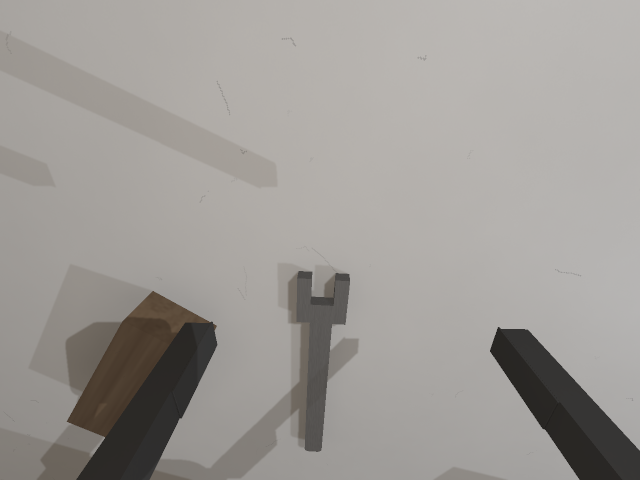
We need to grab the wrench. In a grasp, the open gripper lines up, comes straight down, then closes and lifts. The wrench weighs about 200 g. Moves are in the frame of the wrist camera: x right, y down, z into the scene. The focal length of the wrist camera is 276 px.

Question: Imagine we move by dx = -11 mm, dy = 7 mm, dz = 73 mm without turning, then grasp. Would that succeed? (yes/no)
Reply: yes
